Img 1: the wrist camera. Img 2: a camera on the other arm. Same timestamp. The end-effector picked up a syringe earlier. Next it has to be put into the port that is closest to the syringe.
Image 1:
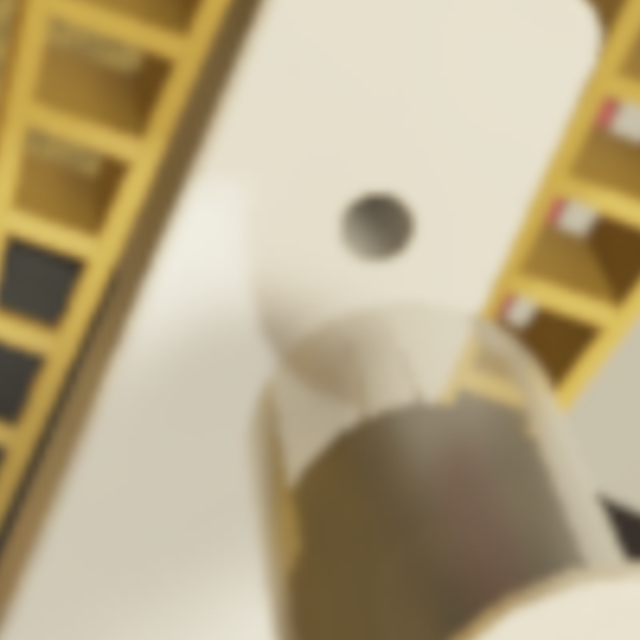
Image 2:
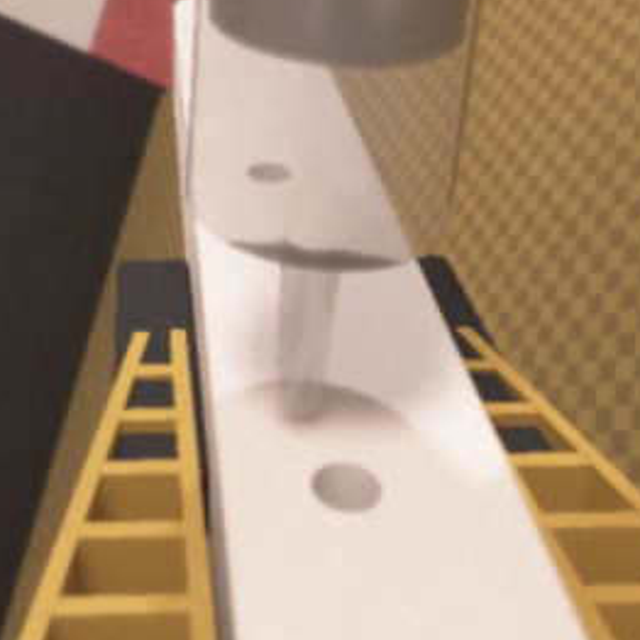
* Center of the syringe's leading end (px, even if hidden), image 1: (374, 347)
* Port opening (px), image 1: (377, 227)
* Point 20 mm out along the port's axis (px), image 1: (417, 341)
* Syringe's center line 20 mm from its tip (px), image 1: (407, 461)
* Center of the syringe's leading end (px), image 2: (297, 400)
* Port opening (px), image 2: (346, 486)
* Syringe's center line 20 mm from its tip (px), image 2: (319, 177)
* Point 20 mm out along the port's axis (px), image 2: (361, 248)
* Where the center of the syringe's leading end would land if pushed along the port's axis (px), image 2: (296, 421)
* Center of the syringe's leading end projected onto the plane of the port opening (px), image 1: (371, 335)
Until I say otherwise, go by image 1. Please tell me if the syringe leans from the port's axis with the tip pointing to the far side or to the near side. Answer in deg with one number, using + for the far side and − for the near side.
2.6
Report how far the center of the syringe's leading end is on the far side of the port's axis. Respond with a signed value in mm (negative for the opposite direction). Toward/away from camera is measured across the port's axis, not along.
7
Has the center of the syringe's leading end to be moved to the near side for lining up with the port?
Yes
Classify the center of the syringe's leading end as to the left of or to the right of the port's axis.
Left
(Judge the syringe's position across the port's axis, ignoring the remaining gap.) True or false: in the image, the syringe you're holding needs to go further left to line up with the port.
False
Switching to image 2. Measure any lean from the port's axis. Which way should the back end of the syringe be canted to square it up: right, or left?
It should be canted left.
